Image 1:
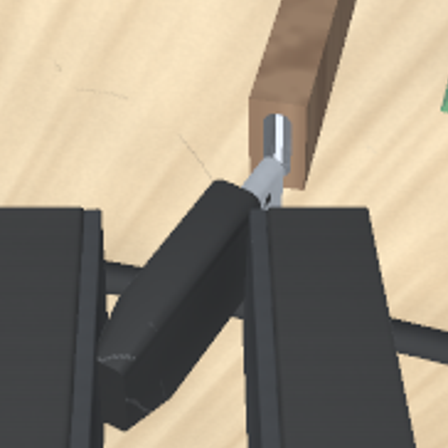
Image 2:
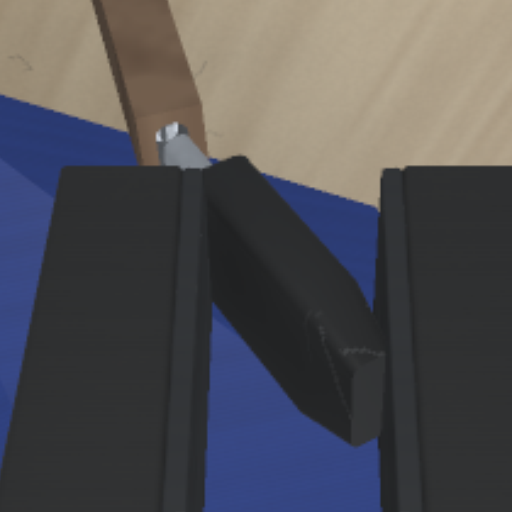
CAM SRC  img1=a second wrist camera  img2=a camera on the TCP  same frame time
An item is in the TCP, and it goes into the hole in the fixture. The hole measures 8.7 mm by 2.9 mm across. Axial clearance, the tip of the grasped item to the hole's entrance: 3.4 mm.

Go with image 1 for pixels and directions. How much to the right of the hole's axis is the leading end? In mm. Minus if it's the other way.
0.7
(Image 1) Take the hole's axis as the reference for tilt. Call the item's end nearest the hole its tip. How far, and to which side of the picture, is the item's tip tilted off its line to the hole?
17° to the right
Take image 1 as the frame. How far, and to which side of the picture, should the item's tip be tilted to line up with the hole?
17° to the left
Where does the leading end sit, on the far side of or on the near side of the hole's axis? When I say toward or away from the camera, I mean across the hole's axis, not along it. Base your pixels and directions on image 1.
far side
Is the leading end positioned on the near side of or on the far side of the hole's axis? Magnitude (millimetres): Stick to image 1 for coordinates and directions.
far side, 2.0 mm
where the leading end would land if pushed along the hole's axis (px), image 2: [169, 142]
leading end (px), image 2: [178, 170]
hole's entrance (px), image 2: [175, 159]
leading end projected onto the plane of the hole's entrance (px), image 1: [279, 161]
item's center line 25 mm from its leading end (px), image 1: [134, 362]
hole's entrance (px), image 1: [277, 145]
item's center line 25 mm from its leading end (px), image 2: [340, 363]
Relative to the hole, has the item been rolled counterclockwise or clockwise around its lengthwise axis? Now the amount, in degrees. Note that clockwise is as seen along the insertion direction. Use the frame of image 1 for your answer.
clockwise, 3 deg
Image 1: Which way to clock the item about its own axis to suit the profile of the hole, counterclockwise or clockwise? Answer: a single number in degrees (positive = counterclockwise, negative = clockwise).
3
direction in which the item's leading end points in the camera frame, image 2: [-0.53, -0.61, 0.59]
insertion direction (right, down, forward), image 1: [0.25, -0.74, 0.62]
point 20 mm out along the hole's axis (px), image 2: [228, 332]
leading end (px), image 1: [272, 185]
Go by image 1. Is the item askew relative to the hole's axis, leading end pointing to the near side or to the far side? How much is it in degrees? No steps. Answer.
near side, 4 deg
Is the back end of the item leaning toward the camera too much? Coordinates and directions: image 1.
No
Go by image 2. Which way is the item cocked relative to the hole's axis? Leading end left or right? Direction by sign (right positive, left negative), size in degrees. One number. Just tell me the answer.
-17
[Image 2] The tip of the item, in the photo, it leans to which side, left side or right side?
left
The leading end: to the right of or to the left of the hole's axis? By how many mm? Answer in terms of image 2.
left, 0.1 mm
